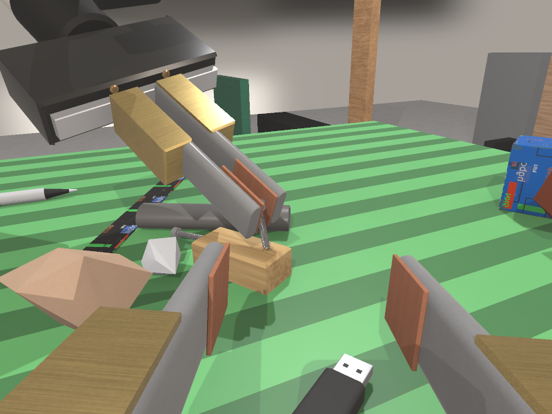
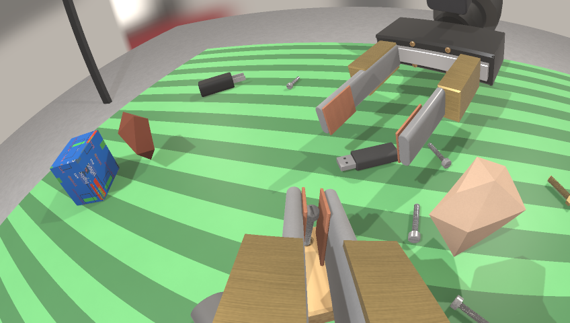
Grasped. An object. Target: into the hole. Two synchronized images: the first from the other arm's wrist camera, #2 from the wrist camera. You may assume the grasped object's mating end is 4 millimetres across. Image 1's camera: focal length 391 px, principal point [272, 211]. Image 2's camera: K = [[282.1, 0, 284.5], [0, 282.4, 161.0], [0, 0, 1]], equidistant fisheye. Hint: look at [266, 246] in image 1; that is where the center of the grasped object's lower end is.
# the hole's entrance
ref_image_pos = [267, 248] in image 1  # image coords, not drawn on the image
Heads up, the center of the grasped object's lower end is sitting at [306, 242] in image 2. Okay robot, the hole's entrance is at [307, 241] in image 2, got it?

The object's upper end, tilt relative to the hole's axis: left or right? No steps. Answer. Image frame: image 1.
left

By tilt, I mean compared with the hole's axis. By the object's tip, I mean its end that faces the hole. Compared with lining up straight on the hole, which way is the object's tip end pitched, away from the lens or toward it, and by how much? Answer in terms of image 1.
Away from the lens, 7°

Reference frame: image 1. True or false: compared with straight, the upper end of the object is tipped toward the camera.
True

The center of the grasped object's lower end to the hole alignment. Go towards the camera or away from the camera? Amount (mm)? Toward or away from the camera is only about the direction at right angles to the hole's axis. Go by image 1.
towards, 1.4 mm
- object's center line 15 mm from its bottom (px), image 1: [261, 223]
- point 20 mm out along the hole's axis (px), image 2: [303, 218]
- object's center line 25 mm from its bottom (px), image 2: [311, 213]
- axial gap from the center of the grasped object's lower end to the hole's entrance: 0.5 mm
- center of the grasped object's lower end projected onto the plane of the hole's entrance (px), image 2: [306, 243]
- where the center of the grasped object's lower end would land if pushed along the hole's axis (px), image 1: [266, 247]
